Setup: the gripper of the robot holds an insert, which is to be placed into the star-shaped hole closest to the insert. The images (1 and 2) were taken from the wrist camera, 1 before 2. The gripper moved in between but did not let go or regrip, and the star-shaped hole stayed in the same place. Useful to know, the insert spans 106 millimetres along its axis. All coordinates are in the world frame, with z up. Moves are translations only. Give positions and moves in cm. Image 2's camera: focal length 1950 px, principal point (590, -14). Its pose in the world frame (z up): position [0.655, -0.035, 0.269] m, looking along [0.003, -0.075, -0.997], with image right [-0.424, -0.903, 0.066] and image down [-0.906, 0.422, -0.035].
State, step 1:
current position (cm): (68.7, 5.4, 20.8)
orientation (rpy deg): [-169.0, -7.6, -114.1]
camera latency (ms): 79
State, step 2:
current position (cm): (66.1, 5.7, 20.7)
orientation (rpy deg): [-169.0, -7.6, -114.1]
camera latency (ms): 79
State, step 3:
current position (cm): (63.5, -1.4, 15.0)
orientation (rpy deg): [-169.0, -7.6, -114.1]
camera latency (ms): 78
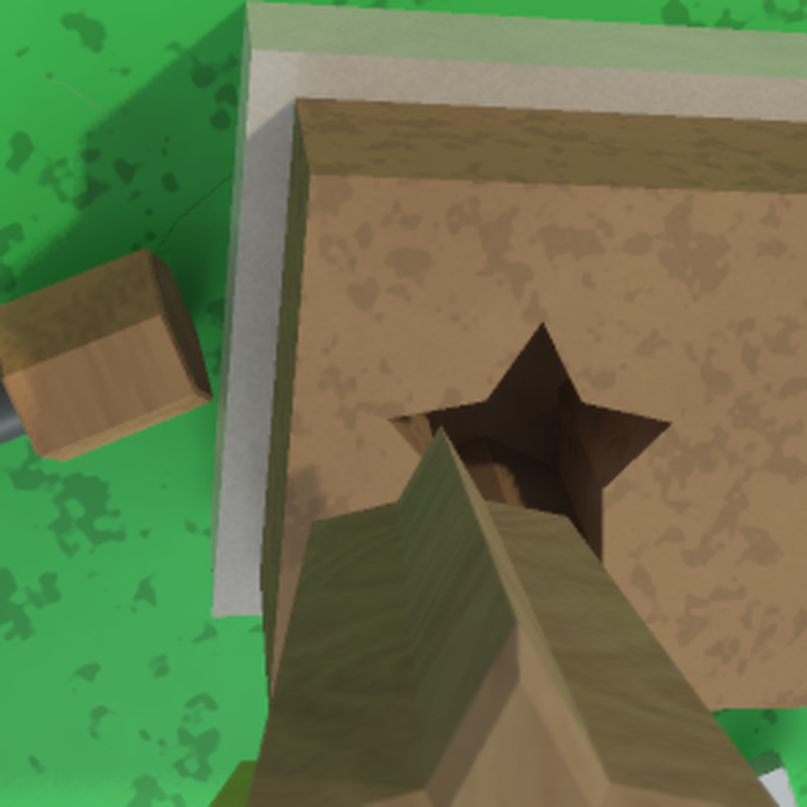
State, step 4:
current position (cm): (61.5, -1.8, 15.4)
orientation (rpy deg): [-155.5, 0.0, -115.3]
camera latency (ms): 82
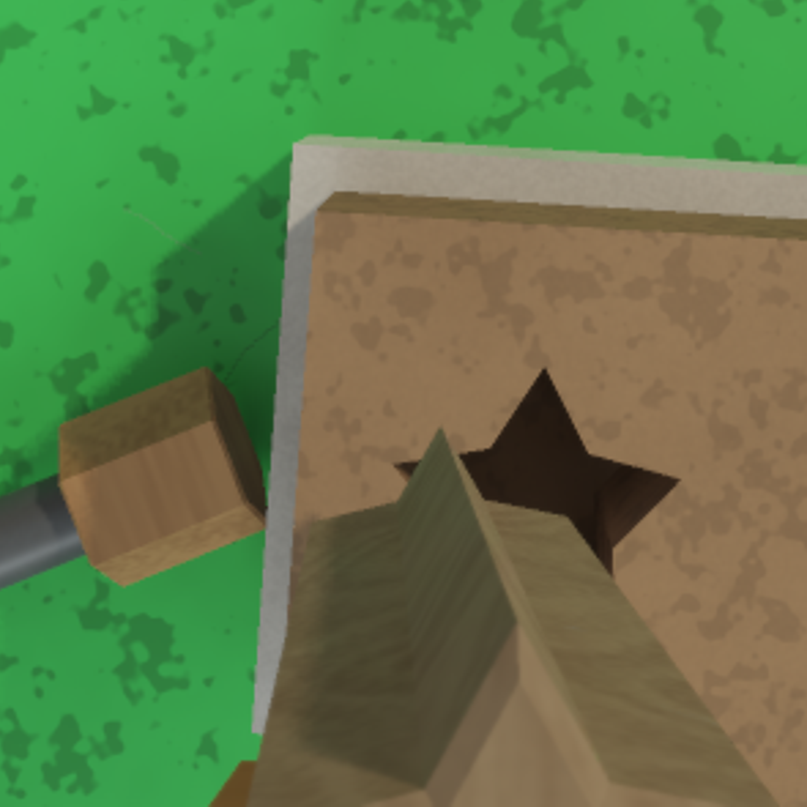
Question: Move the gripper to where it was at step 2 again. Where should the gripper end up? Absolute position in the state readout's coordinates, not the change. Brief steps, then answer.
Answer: Now at (61.5, -1.8, 15.4)
Move by (4.6, 7.5, 5.3)
x: 61.5 + 4.6 = 66.1
y: -1.8 + 7.5 = 5.7
z: 15.4 + 5.3 = 20.7
Answer: (66.1, 5.7, 20.7)
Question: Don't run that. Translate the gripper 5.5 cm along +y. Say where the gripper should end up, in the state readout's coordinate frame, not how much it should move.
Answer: (61.5, 3.7, 15.4)
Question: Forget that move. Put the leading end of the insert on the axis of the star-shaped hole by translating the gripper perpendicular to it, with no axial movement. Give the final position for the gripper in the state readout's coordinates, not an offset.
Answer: (61.0, -2.7, 15.4)
